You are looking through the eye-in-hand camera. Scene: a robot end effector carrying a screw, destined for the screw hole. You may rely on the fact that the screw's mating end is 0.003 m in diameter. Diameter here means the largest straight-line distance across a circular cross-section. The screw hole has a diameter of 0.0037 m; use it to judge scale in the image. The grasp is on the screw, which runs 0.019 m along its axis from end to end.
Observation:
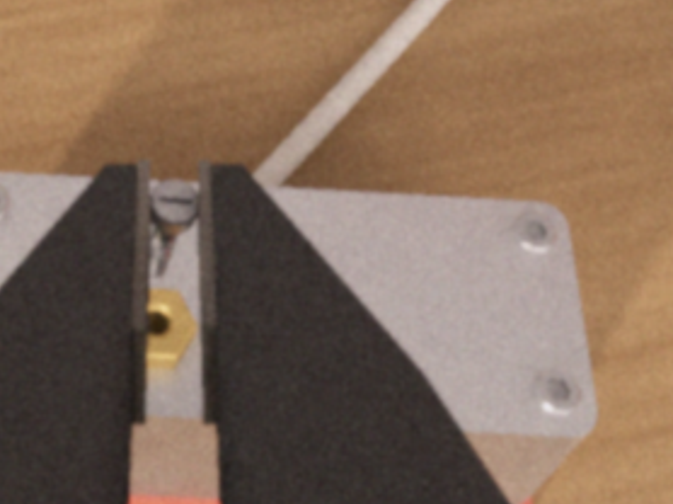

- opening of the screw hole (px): [156, 321]
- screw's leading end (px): [154, 269]
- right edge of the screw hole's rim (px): [170, 323]
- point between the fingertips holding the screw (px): [174, 202]
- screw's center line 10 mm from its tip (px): [164, 235]
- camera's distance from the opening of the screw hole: 19.1 cm
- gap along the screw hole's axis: 18 mm
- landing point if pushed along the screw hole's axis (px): [148, 326]
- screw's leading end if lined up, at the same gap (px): [163, 264]
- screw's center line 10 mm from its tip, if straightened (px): [158, 234]

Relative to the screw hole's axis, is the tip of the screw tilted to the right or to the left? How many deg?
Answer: 4.7 degrees left

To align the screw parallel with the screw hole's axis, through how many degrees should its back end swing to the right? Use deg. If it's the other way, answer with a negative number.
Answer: -4.7
